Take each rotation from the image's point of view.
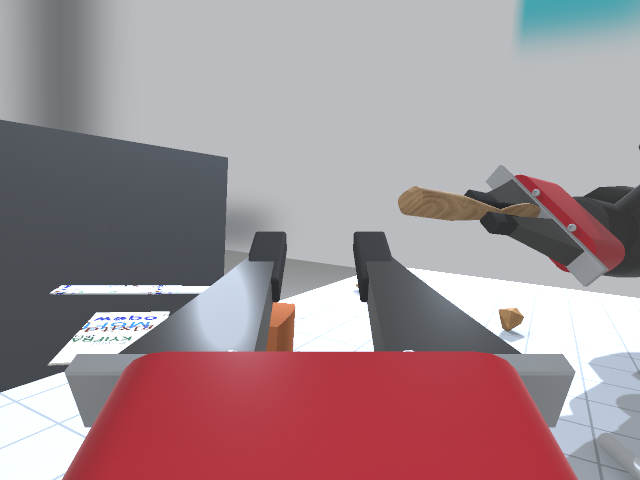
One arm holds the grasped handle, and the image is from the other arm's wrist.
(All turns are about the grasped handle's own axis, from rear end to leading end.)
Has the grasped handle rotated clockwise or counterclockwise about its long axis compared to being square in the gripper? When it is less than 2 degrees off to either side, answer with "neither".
clockwise

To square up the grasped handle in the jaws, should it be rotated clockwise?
no
